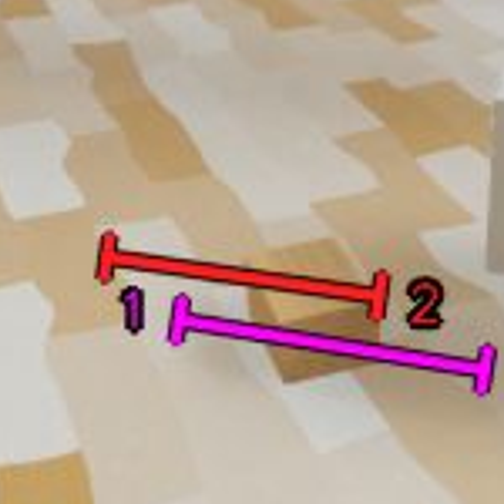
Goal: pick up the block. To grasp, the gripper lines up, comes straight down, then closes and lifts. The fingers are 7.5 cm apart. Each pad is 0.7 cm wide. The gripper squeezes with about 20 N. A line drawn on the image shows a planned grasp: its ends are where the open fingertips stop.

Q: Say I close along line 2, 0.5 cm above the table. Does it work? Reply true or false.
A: false
